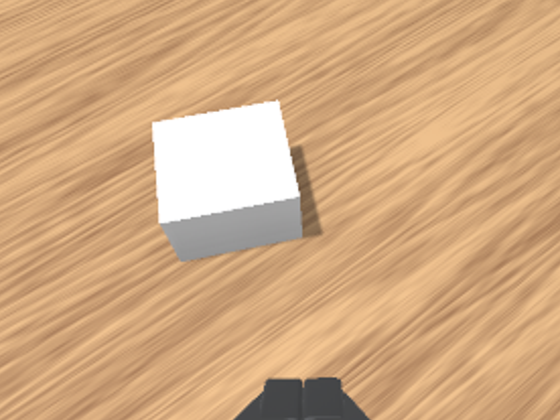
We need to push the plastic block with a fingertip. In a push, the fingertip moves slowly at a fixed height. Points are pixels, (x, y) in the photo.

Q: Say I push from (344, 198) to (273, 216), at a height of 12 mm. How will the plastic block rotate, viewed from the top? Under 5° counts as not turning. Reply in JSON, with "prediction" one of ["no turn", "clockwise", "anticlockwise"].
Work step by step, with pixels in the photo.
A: In the photo, it goes mostly left.
The center of mass is at (229, 181). Projected to the push's height, it's at (231, 191).
The push's line passes below the center of mass.
Pushing left, below the center of mass, turns it clockwise.
Answer: {"prediction": "clockwise"}
